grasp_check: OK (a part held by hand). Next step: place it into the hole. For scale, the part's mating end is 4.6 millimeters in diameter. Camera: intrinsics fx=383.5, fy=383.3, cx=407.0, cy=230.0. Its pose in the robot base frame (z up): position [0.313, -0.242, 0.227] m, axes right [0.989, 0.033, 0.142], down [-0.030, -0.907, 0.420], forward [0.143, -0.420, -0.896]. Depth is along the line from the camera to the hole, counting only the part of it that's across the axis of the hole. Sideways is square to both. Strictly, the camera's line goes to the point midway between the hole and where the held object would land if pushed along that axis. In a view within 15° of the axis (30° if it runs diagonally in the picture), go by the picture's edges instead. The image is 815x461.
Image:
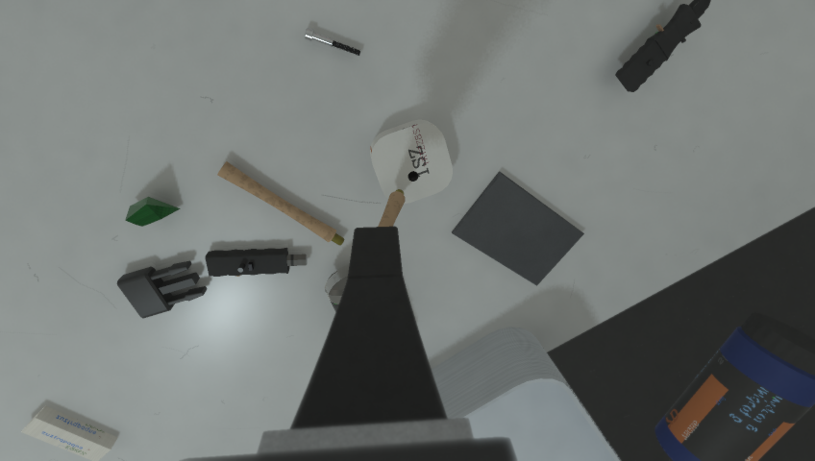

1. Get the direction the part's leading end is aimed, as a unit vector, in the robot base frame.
[0.30, 0.12, -0.95]
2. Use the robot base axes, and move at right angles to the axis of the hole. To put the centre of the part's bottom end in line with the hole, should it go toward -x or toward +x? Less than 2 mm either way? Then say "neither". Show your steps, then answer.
Move to the right ≈ 9.2 mm, along [0.91, 0.42, 0.00]
Move further from the camera ≈ -3.9 mm, along [0.42, -0.91, 0.00]
x: 9.2 × 0.91 + -3.9 × 0.42 = 6.7 mm
=> +x
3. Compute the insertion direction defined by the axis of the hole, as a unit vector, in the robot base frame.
[0.00, 0.00, -1.00]
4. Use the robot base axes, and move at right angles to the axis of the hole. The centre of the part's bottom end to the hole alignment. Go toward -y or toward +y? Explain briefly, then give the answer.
Move to the right ≈ 9.2 mm, along [0.91, 0.42, 0.00]
Move further from the camera ≈ -3.9 mm, along [0.42, -0.91, 0.00]
y: 9.2 × 0.42 + -3.9 × -0.91 = 7.4 mm
=> +y
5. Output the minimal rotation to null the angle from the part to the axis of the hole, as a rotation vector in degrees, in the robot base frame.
[-7, 17, 0]
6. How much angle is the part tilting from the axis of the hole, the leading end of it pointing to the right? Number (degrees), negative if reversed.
19
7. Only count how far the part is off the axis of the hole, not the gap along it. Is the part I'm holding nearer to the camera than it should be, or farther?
It's farther than it should be.
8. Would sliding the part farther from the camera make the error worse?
Yes
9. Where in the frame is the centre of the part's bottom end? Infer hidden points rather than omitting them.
(399, 192)
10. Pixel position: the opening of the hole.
(413, 176)
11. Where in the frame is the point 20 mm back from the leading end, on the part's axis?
(391, 212)
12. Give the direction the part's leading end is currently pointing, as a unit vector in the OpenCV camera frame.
[0.17, -0.51, 0.84]
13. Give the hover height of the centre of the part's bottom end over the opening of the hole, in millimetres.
2.5 mm
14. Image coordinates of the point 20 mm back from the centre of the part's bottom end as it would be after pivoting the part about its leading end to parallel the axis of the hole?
(405, 208)
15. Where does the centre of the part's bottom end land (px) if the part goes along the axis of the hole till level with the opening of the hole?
(399, 191)
